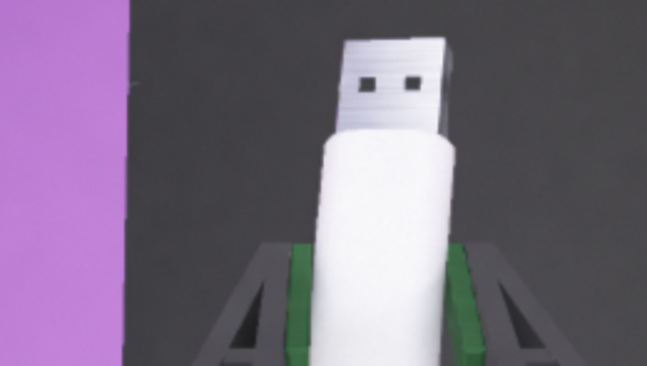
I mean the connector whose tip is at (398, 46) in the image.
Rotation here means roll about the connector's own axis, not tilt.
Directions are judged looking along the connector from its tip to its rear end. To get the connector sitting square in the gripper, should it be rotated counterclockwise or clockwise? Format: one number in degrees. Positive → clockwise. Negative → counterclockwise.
-15
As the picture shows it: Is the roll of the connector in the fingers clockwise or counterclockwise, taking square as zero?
counterclockwise
